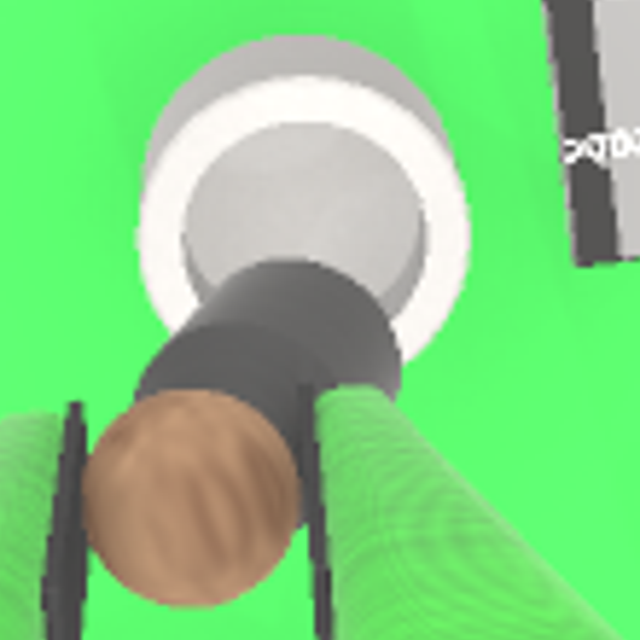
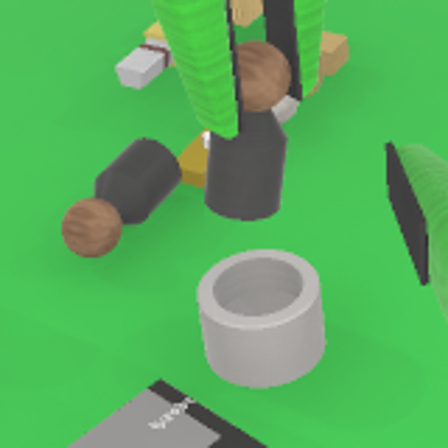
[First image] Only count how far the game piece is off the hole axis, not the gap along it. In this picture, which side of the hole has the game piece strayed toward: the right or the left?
It has strayed toward the left.
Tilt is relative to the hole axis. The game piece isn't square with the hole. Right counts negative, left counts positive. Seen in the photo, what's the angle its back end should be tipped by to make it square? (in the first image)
-15°
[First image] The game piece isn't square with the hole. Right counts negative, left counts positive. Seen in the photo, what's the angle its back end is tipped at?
15°
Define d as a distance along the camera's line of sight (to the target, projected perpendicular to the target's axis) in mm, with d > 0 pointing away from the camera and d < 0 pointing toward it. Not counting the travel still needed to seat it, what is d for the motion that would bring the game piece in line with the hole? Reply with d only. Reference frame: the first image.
-3
